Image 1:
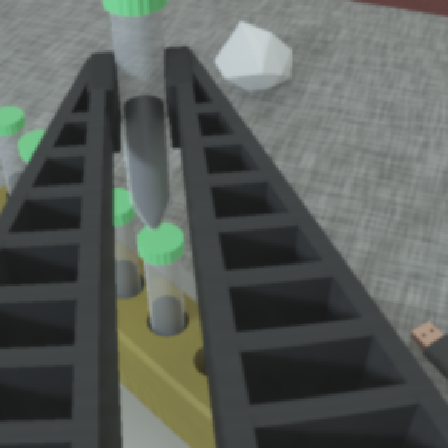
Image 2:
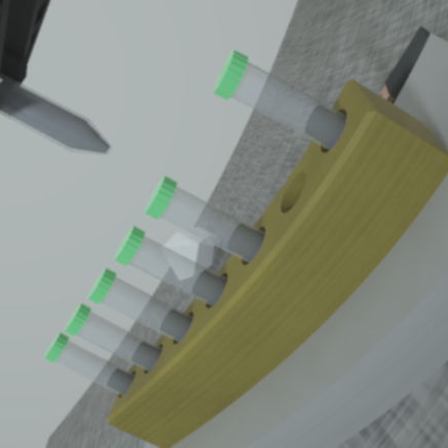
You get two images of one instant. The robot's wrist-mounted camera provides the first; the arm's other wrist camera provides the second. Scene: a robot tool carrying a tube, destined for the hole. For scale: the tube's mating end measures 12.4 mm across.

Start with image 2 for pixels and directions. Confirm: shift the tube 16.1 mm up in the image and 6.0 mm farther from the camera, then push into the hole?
Yes. It's already straight, so go ahead.
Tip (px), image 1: (154, 228)
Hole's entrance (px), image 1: (215, 360)
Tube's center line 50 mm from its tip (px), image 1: (141, 82)
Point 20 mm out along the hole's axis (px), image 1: (214, 325)
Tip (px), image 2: (109, 151)
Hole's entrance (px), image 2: (293, 192)
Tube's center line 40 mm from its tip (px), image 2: (6, 96)
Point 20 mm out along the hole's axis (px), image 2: (246, 167)
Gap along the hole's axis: 64.8 mm
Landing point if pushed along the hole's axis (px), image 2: (275, 237)
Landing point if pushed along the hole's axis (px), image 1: (167, 359)

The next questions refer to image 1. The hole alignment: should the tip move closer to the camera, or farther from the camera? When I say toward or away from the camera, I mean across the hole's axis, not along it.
Closer
